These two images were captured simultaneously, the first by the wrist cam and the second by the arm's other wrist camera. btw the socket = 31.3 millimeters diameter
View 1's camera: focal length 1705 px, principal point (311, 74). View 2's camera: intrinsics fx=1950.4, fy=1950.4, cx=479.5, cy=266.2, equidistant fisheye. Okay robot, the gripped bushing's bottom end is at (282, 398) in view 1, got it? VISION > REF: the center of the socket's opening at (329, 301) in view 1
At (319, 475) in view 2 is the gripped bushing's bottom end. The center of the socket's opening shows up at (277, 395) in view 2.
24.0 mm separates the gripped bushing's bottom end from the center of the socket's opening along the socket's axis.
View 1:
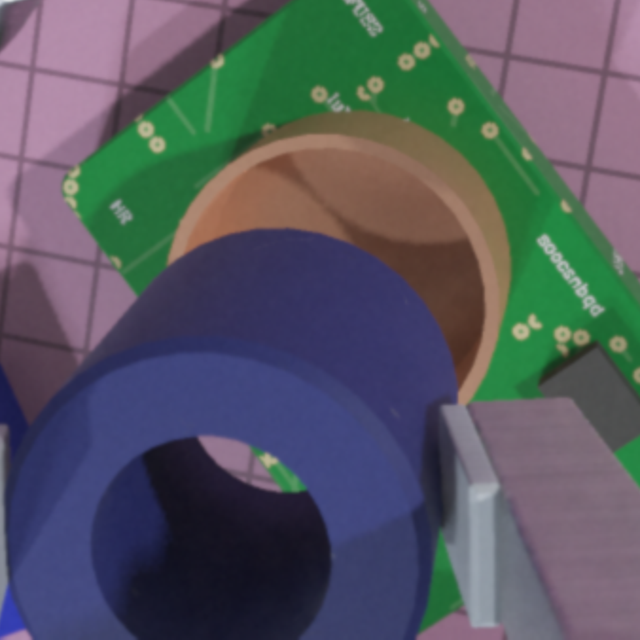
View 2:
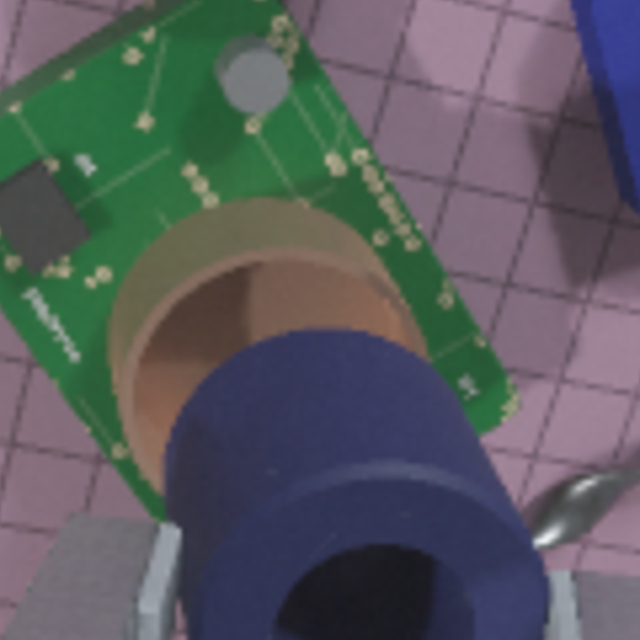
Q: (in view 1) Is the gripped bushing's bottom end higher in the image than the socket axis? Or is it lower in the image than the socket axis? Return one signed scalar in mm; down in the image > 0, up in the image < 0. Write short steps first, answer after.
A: Leading end at (282, 398), socket at (329, 301)
Gap along the axis ≈ 24.0 mm
Pushed straight in, it lands at (329, 324)
Its miss has a component of 22.4 px down in the image
Scale that way ≈ 9.72 px/mm
Offset = 22.4 / 9.72 = 2.3 mm
Answer: 2.3
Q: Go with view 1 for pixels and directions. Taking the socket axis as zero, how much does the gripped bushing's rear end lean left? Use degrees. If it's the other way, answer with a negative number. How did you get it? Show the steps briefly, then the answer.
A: Leading end at (282, 398)
30 mm back along its center line: (213, 545)
If it were straight, that would be at (197, 533)
The difference has a component of 16.5 px right
At about 14.06 px/mm, that's 16.5 / 14.06 = 1.2 mm
Its rear end leans asin(1.2 / 30) = 2° that way, so its leading end points left
Answer: -2
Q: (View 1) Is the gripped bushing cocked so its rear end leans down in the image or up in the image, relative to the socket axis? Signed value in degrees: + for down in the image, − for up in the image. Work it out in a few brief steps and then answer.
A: Leading end at (282, 398)
30 mm back along its center line: (213, 545)
If it were straight, that would be at (197, 533)
The difference has a component of 10.7 px down in the image
At about 13.79 px/mm, that's 10.7 / 13.79 = 0.8 mm
Its rear end leans asin(0.8 / 30) = 2° that way, so its leading end points up in the image
Answer: 2
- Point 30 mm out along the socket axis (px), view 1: (267, 394)
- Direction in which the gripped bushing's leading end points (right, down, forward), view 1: [0.14, -0.15, 0.98]
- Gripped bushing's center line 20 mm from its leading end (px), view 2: (352, 571)
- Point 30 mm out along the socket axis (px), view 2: (328, 525)
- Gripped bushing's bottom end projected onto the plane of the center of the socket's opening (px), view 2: (279, 375)
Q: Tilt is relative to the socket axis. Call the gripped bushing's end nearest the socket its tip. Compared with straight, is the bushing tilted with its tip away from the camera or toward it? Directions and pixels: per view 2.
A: It's tilted with its tip away from the camera.
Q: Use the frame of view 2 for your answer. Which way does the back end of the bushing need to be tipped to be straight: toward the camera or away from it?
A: The back end needs to be tipped away from the camera.
